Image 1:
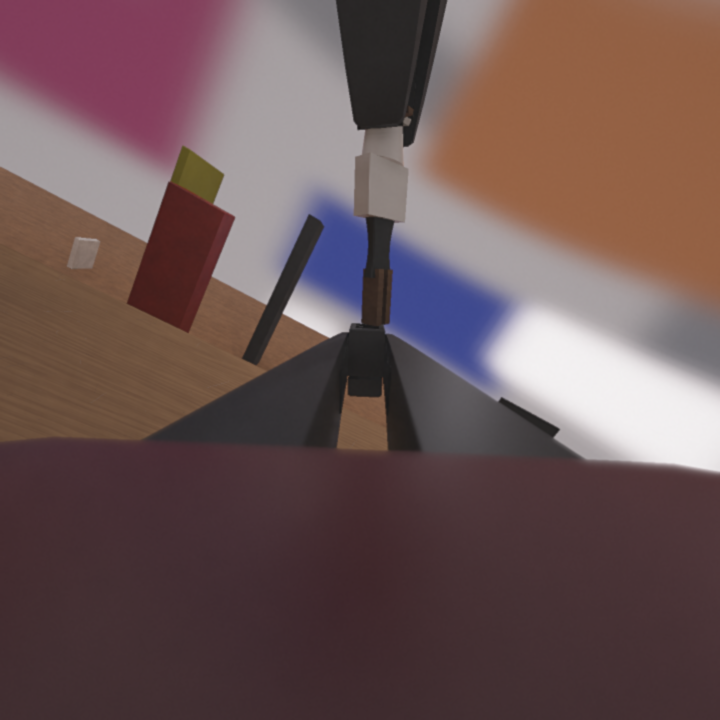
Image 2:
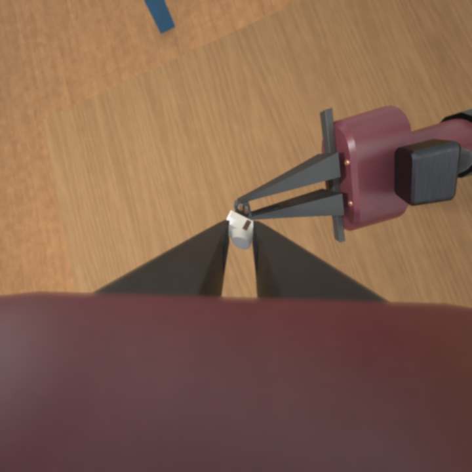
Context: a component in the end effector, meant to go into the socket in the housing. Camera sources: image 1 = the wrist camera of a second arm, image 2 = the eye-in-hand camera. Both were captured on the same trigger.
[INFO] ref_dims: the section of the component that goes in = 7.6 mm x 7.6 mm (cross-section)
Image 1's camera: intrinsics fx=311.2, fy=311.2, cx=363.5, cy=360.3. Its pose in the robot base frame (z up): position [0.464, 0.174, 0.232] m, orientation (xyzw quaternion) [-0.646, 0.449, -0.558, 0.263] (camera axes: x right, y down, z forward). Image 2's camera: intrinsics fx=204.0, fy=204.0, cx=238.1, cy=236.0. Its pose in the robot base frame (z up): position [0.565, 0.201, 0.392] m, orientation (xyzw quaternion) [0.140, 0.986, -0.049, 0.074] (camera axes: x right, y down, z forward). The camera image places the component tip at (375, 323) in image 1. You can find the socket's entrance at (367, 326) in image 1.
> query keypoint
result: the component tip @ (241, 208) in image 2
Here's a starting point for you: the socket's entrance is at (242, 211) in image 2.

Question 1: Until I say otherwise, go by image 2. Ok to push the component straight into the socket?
Not yet. Roll the component 42 deg counterclockwise, as seen from its back end. Shift the component 0.9 mm right and 2.8 mm down in the image. Then push it straight in.

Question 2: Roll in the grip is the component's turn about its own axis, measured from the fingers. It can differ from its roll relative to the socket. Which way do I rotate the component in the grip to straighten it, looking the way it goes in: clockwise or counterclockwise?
counterclockwise

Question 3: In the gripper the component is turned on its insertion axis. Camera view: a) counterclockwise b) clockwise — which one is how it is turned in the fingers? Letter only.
b
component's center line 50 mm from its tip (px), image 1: (382, 173)
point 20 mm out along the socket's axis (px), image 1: (369, 270)
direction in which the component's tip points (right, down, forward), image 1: [-0.04, 0.96, 0.29]
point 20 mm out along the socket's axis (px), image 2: (242, 217)
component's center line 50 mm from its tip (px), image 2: (241, 226)
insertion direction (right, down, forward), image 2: [0.02, -0.36, 0.93]
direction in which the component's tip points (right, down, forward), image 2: [0.02, -0.36, 0.93]
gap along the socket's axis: 1.1 mm
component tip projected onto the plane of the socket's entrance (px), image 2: (241, 208)
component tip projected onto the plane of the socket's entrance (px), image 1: (375, 326)
